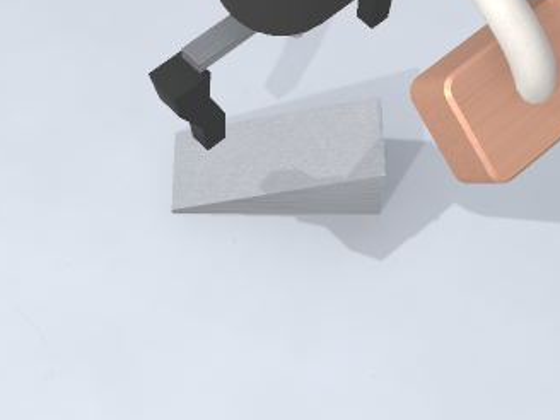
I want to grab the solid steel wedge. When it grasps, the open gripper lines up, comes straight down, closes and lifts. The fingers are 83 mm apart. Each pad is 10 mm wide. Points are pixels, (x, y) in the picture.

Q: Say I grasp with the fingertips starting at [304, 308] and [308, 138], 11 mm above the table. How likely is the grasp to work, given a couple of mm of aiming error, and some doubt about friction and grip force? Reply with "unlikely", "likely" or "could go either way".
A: unlikely
